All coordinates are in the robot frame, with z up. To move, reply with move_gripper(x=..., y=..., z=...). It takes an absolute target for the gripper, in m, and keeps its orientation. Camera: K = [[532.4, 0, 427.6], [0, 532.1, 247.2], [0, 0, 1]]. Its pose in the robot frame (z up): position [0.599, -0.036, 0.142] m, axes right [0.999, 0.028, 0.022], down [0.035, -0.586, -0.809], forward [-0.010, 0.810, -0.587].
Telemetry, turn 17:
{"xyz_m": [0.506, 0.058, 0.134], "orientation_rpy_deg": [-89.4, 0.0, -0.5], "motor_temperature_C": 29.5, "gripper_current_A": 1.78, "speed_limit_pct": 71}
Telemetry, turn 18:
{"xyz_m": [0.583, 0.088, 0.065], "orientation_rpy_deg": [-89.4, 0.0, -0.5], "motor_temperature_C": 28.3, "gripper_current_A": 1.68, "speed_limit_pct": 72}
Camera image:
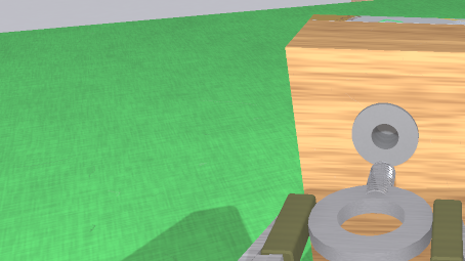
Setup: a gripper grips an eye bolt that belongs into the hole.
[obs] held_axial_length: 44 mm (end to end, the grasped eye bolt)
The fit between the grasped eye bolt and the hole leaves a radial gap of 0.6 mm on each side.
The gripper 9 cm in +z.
move_gripper(x=0.583, y=0.088, z=0.155)
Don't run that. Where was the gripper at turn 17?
[0.506, 0.058, 0.134]
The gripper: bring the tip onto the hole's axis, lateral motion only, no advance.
move_gripper(x=0.582, y=0.088, z=0.067)
